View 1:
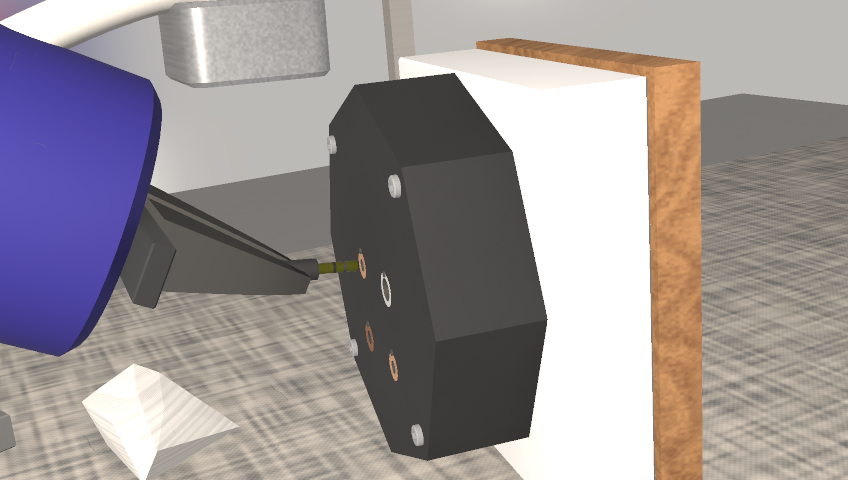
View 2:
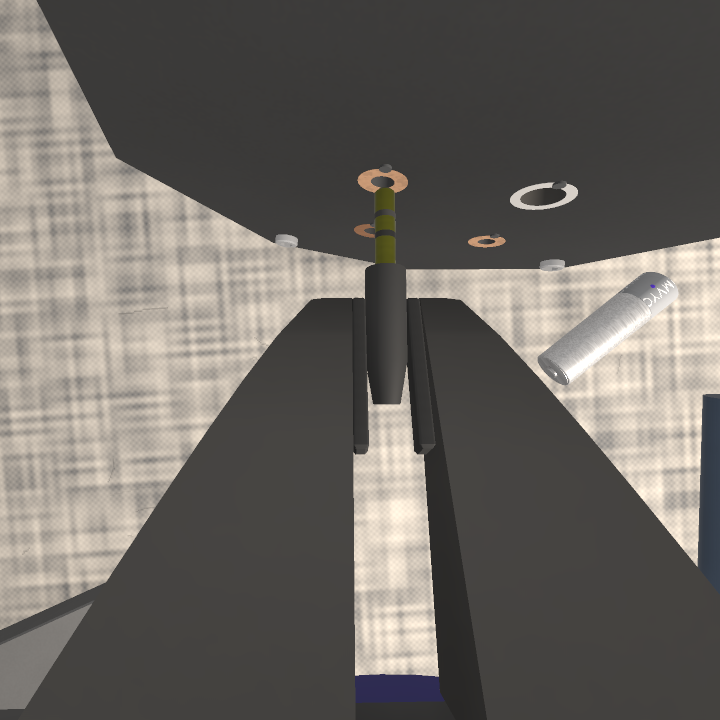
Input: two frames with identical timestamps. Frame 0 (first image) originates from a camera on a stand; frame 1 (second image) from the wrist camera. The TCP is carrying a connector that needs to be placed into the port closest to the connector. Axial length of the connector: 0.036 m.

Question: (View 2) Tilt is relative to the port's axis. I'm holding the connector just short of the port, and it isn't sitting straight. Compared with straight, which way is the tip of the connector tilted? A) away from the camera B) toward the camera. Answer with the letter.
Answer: A
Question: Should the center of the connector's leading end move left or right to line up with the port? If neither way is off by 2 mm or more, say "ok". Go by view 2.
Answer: ok
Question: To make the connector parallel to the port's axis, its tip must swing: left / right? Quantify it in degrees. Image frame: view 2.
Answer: 5 degrees right
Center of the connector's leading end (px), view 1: [357, 265]
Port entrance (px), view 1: [362, 265]
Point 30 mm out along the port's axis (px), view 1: [270, 281]
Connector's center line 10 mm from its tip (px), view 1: [328, 268]
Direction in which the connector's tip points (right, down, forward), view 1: [0.92, -0.07, 0.39]
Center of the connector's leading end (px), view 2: [384, 190]
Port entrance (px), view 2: [382, 181]
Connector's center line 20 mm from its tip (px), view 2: [385, 305]
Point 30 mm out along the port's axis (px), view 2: [367, 354]
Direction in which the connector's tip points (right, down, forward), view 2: [0.00, -1.00, 0.09]
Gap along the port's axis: 1.6 mm
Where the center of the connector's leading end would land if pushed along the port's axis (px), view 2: [385, 181]
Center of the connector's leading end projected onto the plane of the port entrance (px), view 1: [362, 264]
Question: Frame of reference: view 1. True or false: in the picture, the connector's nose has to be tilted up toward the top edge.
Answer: True
